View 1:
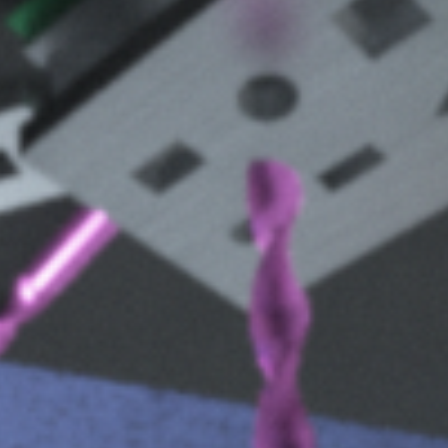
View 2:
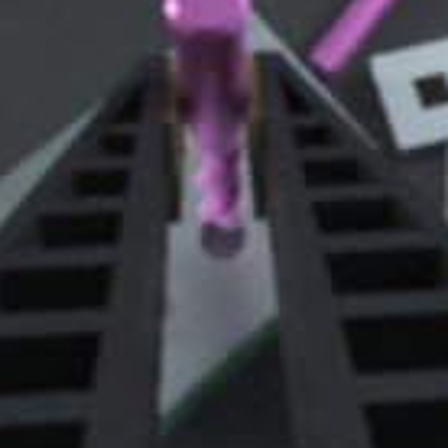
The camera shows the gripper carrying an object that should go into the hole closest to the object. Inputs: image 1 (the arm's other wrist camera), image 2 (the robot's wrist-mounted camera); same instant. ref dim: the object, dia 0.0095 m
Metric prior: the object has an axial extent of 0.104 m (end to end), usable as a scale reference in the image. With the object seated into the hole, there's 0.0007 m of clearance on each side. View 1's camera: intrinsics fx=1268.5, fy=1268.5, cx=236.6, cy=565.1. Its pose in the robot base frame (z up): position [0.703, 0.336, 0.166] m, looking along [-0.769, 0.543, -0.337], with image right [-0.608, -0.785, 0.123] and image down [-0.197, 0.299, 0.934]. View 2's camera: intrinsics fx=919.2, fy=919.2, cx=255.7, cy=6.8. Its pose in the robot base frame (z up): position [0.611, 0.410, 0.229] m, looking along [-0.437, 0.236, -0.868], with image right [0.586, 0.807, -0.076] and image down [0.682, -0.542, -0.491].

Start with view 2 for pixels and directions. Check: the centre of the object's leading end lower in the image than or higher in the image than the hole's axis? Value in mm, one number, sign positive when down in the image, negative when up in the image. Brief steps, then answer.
Leading end at [220, 215], hole at [222, 235]
Gap along the axis ≈ 14.0 mm
Pushed straight in, it lands at [221, 226]
Its miss has a component of 8.9 px up in the image
Scale that way ≈ 4.39 px/mm
Offset = 8.9 / 4.39 = 2.0 mm
Final answer: -2.0

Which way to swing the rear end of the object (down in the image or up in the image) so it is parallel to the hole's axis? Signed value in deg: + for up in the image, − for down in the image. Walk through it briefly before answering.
Leading end at [220, 215]
50 mm back along its center line: [215, 144]
If it were straight, that would be at [212, 158]
The difference has a component of 14.1 px up in the image
At about 5.83 px/mm, that's 14.1 / 5.83 = 2.4 mm
Its rear end leans asin(2.4 / 50) = 3° that way, so its leading end points down in the image
Final answer: -3

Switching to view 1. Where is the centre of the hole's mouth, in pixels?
[267, 98]

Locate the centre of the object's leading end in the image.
[273, 170]

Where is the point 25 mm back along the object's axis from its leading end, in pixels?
[278, 296]

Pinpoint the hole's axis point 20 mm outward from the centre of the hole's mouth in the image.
[273, 189]

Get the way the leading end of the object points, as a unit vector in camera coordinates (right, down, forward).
[-0.02, -0.92, 0.39]

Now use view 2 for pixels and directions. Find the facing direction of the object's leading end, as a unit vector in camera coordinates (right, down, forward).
[-0.02, 0.44, 0.90]

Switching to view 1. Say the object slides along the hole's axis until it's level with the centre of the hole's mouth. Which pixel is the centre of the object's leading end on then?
[269, 107]
